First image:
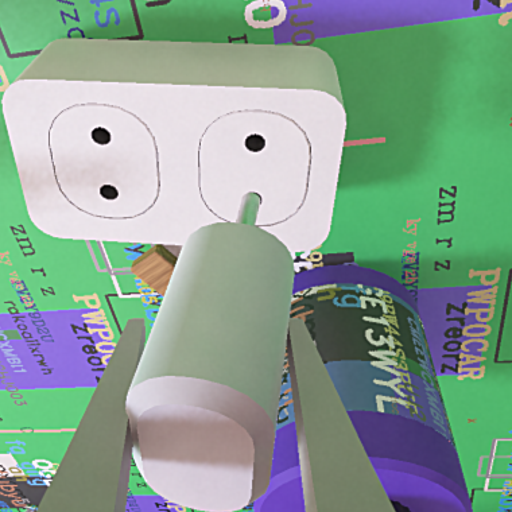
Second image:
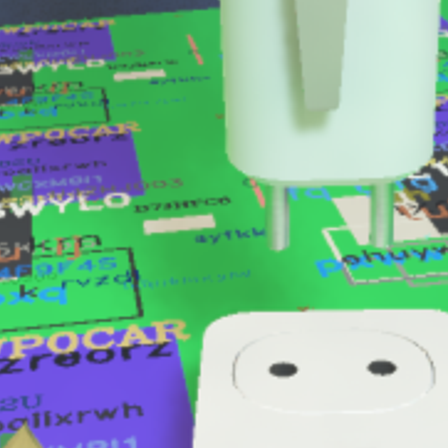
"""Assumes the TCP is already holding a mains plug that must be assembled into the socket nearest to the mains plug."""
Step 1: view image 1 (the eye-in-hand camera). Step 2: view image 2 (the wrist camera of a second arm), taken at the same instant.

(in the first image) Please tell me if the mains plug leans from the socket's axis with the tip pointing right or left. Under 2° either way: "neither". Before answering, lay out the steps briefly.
Tip at (249, 230)
50 mm back along its center line: (207, 412)
If it were straight, that would be at (238, 415)
The difference has a component of 30.7 px left
At about 5.87 px/mm, that's 30.7 / 5.87 = 5.2 mm
Its rear end leans asin(5.2 / 50) = 6° that way, so its tip points right
So: right
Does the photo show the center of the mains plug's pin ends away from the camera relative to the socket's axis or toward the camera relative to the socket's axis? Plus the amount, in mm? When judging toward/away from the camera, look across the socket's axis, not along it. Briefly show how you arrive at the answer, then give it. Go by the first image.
The first image: tip at (249, 230), socket at (253, 172)
The second image: tip at (329, 244), socket at (332, 368)
Let g be the gap along the axis, d the offset away from the first image's camera, and s the offset to the right in the first image
s ≈ 0.0 mm
In the first image it looks 14.1 mm out along the axis: 0.54 g + 0.84 d = 14.1
In the second image it looks 22.7 mm out along the axis: 0.85 g + 0.02 d + 0.52 s = 22.7
Solving: g = 26.7 mm, d = -0.4 mm
So: toward, 0.4 mm
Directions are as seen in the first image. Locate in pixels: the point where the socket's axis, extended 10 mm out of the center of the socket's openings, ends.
(252, 192)
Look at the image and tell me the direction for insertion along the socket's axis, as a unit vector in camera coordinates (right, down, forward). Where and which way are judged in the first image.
[0.09, -0.59, 0.80]
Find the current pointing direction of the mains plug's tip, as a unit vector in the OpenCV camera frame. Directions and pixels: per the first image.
[0.19, -0.58, 0.79]
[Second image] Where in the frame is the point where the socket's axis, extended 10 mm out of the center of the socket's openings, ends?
(332, 323)
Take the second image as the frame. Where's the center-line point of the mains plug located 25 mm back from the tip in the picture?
(329, 122)
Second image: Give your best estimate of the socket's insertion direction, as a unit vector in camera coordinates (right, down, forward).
[0.05, 0.91, 0.40]
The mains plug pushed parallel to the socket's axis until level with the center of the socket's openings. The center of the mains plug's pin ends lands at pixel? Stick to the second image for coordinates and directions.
(330, 368)
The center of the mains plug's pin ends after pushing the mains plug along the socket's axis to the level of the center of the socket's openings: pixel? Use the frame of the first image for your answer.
(253, 171)
